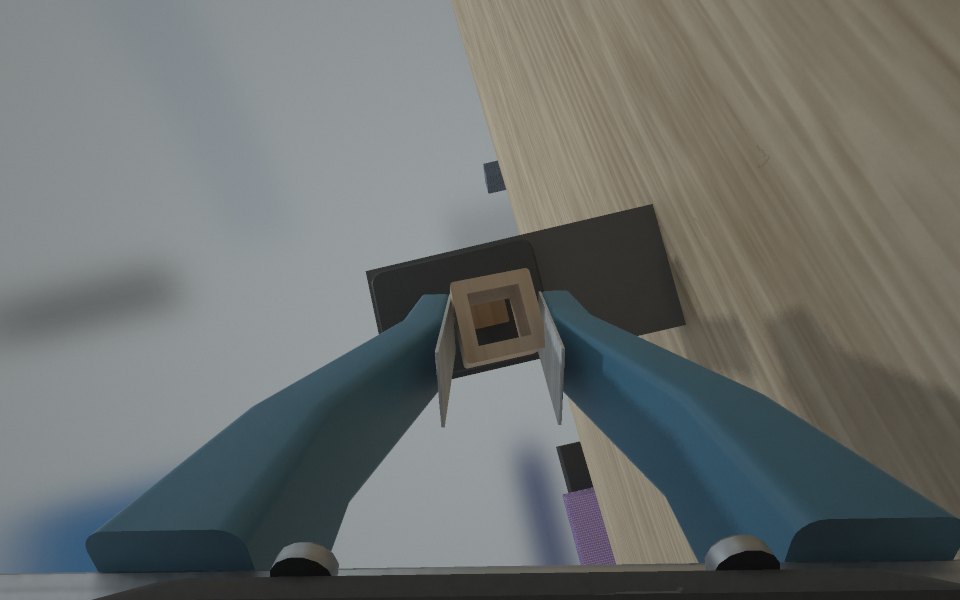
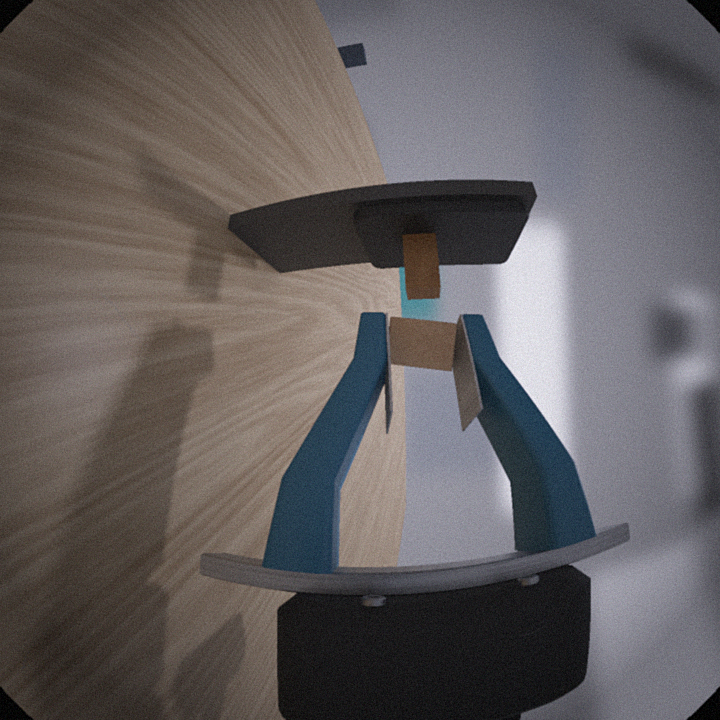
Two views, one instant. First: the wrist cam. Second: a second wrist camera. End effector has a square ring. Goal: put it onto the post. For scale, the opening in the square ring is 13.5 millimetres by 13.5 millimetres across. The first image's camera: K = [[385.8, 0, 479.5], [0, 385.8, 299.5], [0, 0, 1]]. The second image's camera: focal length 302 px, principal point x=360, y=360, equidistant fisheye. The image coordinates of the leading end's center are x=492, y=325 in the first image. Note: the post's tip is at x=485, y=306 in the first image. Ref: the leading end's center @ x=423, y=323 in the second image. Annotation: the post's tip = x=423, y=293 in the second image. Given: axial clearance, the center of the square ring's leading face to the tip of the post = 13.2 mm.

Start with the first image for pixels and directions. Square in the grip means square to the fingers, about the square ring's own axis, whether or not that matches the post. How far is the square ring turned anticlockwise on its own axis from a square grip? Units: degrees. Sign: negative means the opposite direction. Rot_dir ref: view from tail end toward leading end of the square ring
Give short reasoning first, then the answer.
Across its leading end, its midline runs from x=456, y=332 to x=527, y=317
Square in the fingers, that would run from x=455, y=325 to x=528, y=324
So it's rolled about 12° anticlockwise
=> 12
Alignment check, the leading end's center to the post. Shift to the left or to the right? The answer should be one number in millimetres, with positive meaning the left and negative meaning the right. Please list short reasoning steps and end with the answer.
Leading end at x=492, y=325, post at x=485, y=306
Gap along the axis ≈ 13.2 mm
Pushed straight on, it lands at x=491, y=325
Its miss has a component of 6.0 px to the right
Scale that way ≈ 3.11 px/mm
Offset = 6.0 / 3.11 = 1.9 mm
=> 1.9
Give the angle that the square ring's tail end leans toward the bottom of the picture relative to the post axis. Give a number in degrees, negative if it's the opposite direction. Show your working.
Leading end at x=492, y=325
10 mm back along its center line: x=496, y=318
If it were straight, that would be at x=492, y=324
The difference has a component of 6.6 px toward the top of the picture
At about 3.82 px/mm, that's 6.6 / 3.82 = 1.7 mm
Its tail end leans asin(1.7 / 10) = 10° that way, so its leading end points toward the bottom of the picture
=> -10
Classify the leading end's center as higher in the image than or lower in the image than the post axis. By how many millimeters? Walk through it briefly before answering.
Leading end at x=492, y=325, post at x=485, y=306
Gap along the axis ≈ 13.2 mm
Pushed straight on, it lands at x=491, y=325
Its miss has a component of 19.6 px toward the bottom of the picture
Scale that way ≈ 3.11 px/mm
Offset = 19.6 / 3.11 = 6.3 mm
=> 6.3 mm lower
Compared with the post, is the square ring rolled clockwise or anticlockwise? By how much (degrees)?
0°
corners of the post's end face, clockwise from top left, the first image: x=462, y=291, x=500, y=282, x=509, y=320, x=471, y=329
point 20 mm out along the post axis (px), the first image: x=485, y=301
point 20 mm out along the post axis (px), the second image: x=425, y=346
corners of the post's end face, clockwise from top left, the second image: x=405, y=288, x=440, y=286, x=439, y=298, x=407, y=299
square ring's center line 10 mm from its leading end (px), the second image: x=420, y=352
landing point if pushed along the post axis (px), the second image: x=421, y=287
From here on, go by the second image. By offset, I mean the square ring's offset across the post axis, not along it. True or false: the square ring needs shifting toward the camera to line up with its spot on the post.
False
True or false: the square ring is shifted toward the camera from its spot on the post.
True
